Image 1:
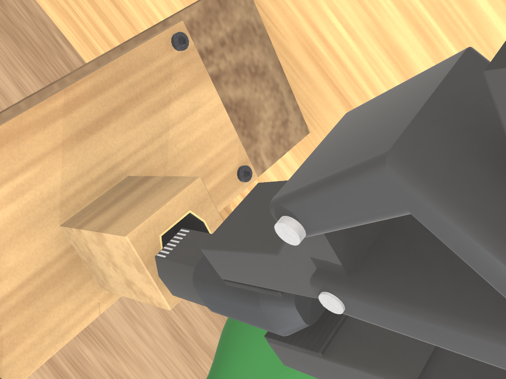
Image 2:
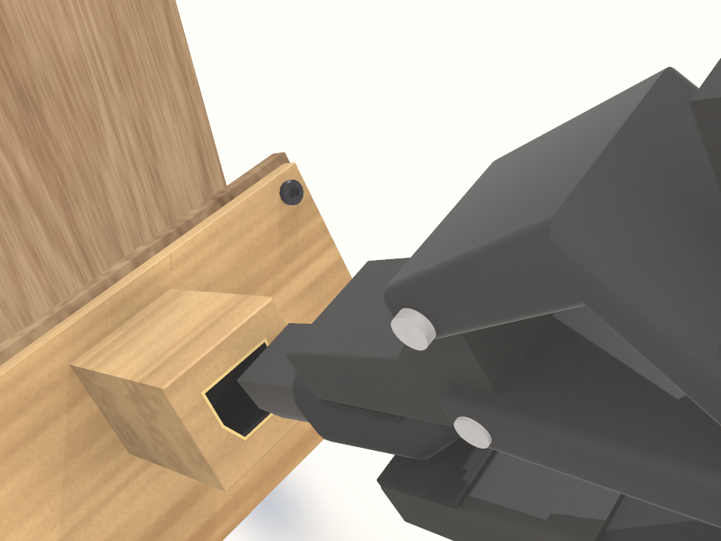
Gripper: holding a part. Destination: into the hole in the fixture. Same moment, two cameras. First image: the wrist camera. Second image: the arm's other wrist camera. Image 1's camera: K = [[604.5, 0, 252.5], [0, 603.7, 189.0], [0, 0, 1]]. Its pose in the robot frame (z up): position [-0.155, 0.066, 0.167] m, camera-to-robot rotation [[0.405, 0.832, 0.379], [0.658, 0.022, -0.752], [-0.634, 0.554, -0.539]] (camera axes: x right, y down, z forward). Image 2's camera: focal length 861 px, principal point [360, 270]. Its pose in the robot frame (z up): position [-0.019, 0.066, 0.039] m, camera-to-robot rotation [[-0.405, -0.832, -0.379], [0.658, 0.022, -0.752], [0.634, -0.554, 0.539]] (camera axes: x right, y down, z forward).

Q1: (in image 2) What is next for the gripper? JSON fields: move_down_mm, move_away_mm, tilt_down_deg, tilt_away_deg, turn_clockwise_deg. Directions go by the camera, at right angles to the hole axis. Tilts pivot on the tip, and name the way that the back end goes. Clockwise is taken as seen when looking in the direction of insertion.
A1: {"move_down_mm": 4.5, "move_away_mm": -3.3, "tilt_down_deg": 2, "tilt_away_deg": 3, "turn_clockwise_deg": 7}
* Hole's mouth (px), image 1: [186, 242]
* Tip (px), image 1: [179, 258]
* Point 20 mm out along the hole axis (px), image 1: [233, 249]
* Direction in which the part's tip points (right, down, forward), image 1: [-0.69, -0.07, 0.72]
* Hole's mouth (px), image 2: [250, 393]
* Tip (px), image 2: [280, 374]
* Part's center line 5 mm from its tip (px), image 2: [296, 376]
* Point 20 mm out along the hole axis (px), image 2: [317, 408]
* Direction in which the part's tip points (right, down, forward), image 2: [-0.63, 0.03, 0.78]
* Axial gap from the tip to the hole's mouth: 3.4 mm
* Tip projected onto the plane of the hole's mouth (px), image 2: [270, 372]
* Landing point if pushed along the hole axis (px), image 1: [172, 256]

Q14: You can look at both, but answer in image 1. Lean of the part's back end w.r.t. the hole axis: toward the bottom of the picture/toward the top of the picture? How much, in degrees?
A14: Down, 2°

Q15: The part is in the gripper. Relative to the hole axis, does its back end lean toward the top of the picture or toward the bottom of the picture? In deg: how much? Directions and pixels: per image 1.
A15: Down, 2°
